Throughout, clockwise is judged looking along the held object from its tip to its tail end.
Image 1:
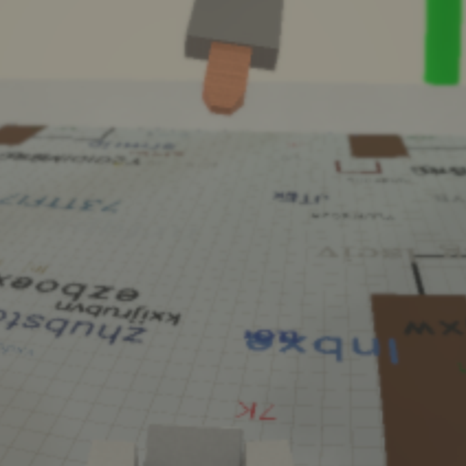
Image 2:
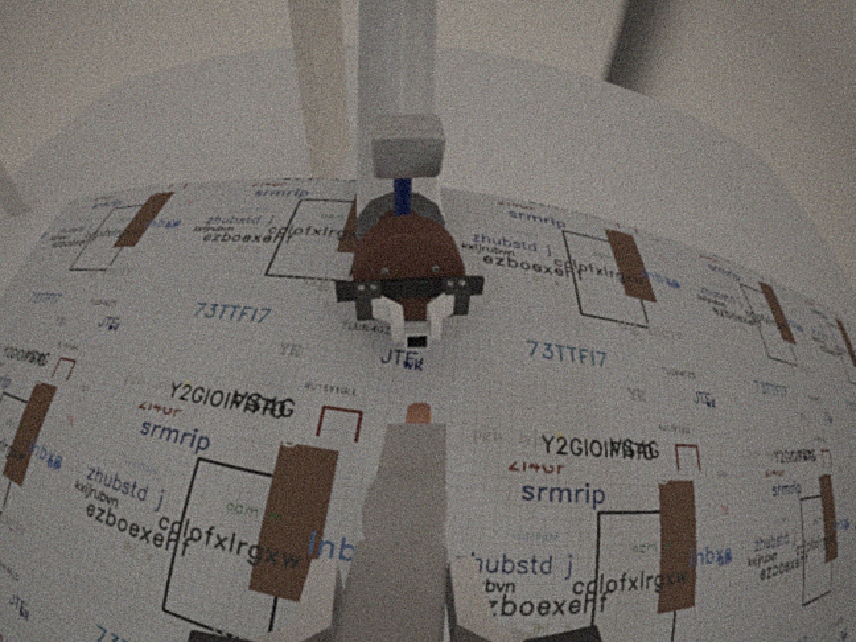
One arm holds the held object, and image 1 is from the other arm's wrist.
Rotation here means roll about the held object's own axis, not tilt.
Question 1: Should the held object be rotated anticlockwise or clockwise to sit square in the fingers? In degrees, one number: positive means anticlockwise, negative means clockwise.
4
